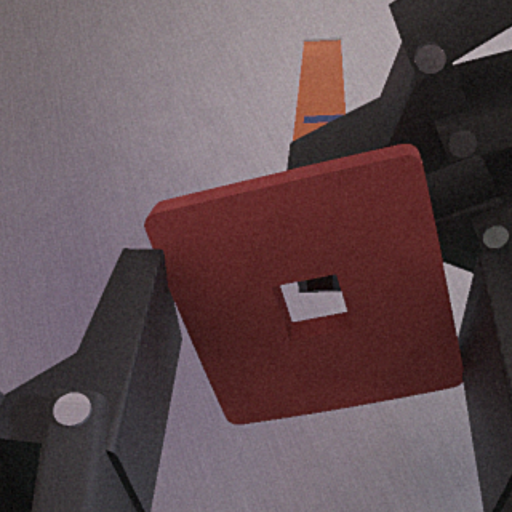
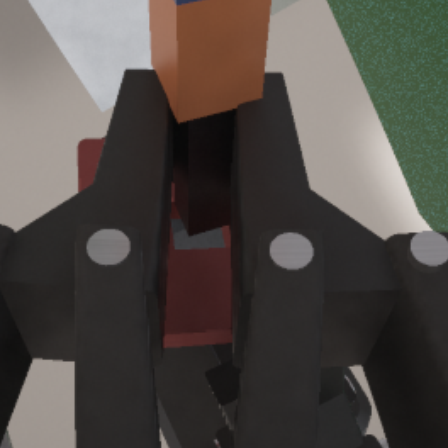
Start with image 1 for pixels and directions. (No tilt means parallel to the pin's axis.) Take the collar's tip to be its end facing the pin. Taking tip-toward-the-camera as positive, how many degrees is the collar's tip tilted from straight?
-6 degrees
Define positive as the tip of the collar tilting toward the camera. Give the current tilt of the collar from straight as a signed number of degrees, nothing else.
-6
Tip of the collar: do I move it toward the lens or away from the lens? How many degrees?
Toward the lens, 6°
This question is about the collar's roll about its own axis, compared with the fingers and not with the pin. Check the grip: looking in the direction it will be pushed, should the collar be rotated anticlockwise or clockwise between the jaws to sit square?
It should be rotated clockwise between the jaws.
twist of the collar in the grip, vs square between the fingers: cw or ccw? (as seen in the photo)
ccw
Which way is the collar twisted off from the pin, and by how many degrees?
Counterclockwise, 12°
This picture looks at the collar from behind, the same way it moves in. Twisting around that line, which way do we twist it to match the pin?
Clockwise.
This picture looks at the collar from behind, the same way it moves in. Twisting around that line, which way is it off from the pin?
Counterclockwise.
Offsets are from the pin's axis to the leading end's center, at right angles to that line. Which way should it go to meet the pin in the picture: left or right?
Right
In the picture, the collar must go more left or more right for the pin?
More right
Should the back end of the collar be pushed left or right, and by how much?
Right, 2°
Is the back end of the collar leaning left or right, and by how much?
Left, 2°
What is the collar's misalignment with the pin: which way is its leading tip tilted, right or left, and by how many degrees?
Right, 2 degrees
